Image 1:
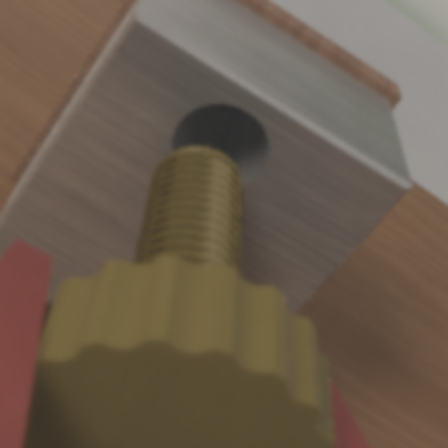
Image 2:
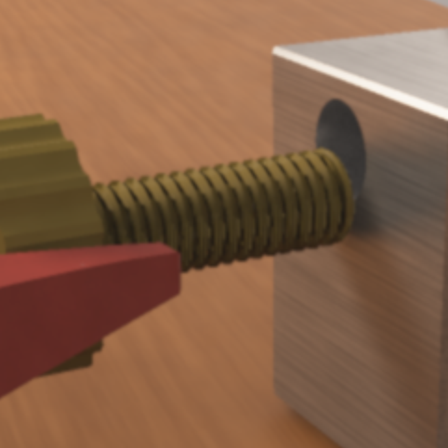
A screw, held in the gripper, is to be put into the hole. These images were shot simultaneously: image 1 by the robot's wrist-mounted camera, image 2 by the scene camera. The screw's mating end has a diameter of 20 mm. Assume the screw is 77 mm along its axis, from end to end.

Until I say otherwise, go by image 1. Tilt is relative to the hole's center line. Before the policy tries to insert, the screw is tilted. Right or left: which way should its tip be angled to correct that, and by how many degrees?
Right, 2.0 degrees
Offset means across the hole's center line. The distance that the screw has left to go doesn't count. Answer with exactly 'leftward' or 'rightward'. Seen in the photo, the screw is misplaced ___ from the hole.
leftward
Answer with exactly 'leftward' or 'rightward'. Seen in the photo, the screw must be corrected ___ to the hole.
rightward
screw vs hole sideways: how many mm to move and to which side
3 mm, right
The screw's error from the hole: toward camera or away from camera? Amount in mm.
Away from camera, 8 mm.
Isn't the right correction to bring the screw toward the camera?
Yes
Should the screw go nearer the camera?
Yes
